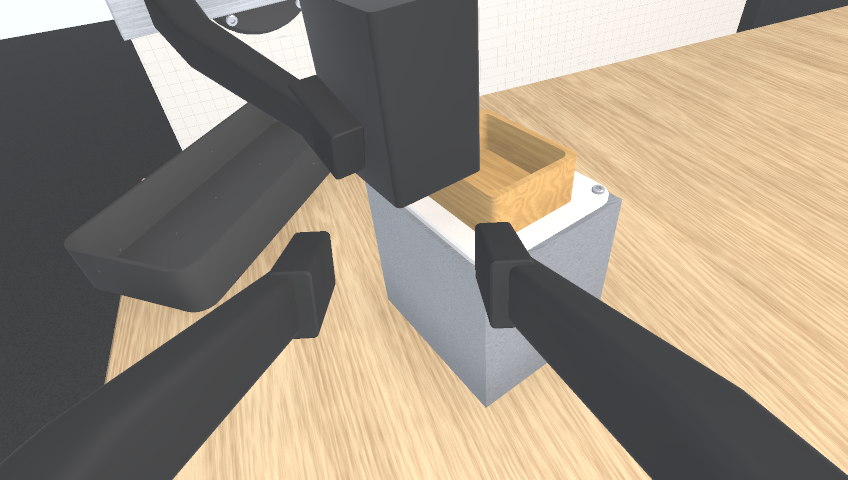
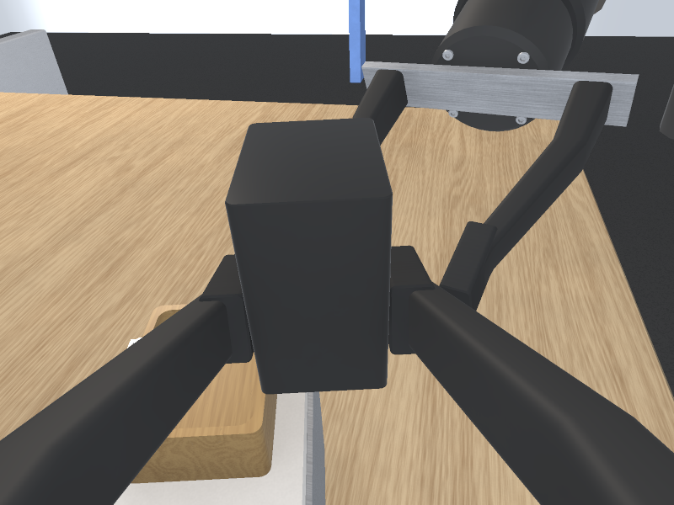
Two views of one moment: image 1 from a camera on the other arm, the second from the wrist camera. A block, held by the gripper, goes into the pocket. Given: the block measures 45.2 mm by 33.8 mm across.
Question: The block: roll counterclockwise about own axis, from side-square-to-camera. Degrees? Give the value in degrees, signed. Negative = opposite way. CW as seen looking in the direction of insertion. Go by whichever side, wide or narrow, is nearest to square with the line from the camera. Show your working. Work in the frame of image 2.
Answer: Across its bottom, its midline runs from (267, 334) to (379, 328)
Square to the camera, that would run from (267, 336) to (379, 327)
So it's rolled about 3° clockwise
Final answer: -3
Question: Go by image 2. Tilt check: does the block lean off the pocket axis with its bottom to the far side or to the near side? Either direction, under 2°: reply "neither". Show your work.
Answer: Bottom at (323, 331)
50 mm back along its center line: (312, 183)
If it were straight, that would be at (312, 183)
The difference has a component of 0.0 px to the near side
At about 2.0 px/mm, that's 0.0 / 2.0 = 0.0 mm
Its back end leans asin(0.0 / 50) = 0° that way
Final answer: neither
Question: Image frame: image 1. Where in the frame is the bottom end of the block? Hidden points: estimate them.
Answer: (404, 162)
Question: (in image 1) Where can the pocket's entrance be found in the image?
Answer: (489, 147)
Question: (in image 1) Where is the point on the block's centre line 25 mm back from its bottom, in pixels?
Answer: (395, 95)
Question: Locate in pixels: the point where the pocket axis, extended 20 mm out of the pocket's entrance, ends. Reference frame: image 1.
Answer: (489, 100)
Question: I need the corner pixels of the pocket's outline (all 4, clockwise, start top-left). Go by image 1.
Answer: (415, 141), (484, 112), (570, 153), (494, 192)
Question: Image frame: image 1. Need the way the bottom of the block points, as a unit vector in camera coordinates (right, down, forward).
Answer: [0.09, 0.77, 0.63]
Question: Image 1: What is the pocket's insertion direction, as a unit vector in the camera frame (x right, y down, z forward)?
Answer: [0.09, 0.77, 0.63]
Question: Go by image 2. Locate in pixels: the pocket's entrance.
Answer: (200, 360)
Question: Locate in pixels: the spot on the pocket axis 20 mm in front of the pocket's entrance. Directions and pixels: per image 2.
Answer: (186, 312)
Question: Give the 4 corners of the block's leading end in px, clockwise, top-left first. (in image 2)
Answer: (273, 287), (372, 282), (388, 388), (260, 395)
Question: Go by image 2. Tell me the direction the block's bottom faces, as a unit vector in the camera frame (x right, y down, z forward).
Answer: [0.04, 0.82, 0.58]
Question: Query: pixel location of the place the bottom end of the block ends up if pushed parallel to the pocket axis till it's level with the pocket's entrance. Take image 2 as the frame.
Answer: (325, 354)
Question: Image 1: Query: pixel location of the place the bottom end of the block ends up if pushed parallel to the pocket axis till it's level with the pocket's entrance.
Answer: (407, 184)
